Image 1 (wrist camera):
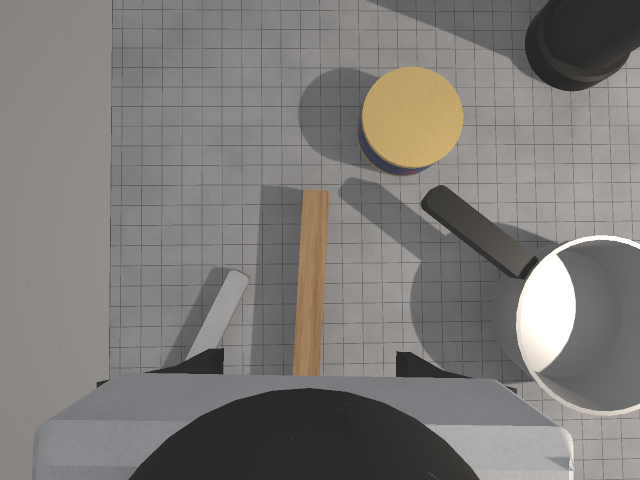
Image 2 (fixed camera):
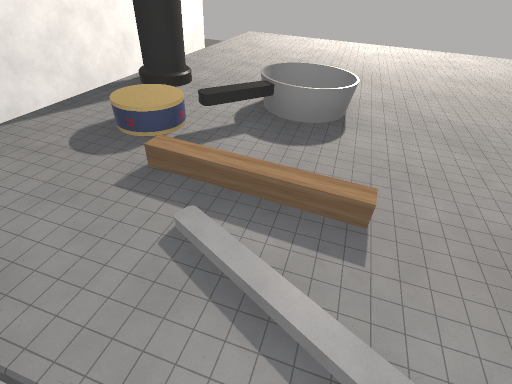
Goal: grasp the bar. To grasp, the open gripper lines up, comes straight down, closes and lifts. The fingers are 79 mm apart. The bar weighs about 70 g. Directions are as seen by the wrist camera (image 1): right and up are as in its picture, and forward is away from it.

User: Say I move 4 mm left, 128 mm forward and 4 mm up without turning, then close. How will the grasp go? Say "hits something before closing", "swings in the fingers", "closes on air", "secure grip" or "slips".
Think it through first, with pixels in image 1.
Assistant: Open fingertips: (264, 300) and (355, 302)
Their height above the table: 18 mm
Way in: clear.
The fingers overlap it by 7 mm from their tips.
Width at the pads: 22 mm
Once gripped, the pads press on it head-on.
Weight: about 70 g
Center of mass: (309, 310), 9 mm horizontally from the middle of where it's gripped
The pads can hold that.
Answer: secure grip

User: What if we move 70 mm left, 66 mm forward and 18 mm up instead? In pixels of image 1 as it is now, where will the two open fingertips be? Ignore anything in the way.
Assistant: (149, 298) and (267, 300)

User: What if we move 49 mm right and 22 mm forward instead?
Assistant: (328, 348) and (477, 351)

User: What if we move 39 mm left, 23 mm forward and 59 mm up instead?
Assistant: (163, 236) and (312, 239)

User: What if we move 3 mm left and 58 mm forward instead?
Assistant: (246, 328) and (368, 331)

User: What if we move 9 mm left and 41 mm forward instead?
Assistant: (230, 337) and (364, 340)

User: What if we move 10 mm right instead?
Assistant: (246, 365) and (418, 368)

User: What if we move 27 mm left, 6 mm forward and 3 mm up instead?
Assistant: (170, 353) and (336, 356)

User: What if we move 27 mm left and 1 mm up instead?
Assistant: (164, 363) and (337, 366)
